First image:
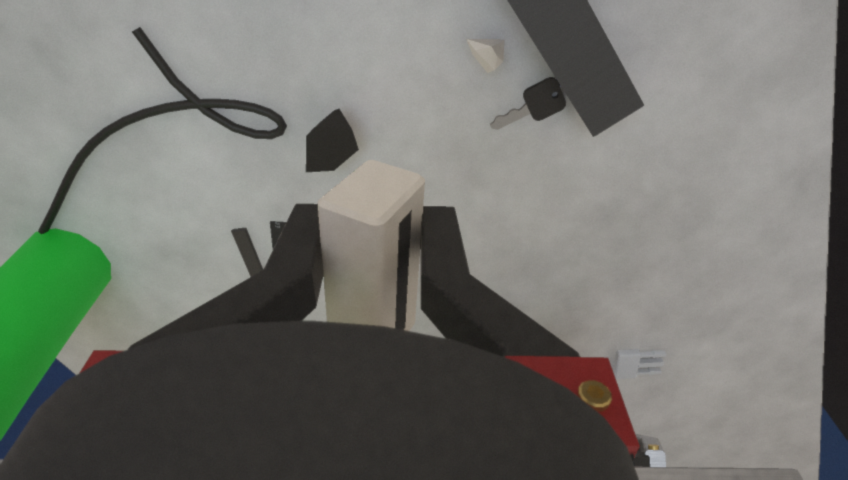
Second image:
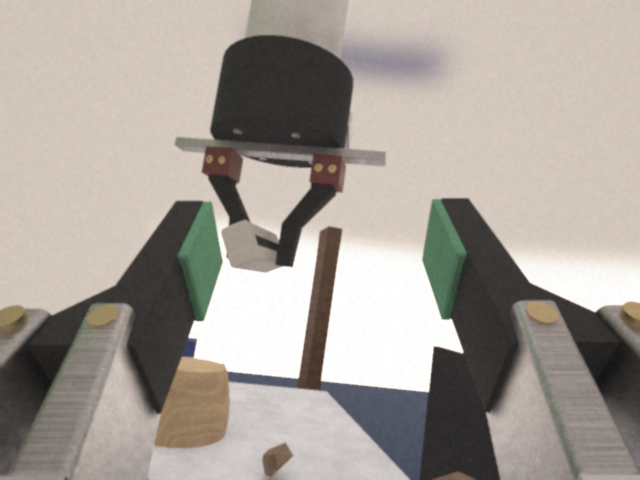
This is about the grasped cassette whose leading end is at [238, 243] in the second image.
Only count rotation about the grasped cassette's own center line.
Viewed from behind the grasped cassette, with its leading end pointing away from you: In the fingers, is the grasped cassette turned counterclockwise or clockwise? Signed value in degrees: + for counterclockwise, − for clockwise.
-26
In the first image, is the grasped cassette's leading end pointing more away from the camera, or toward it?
away
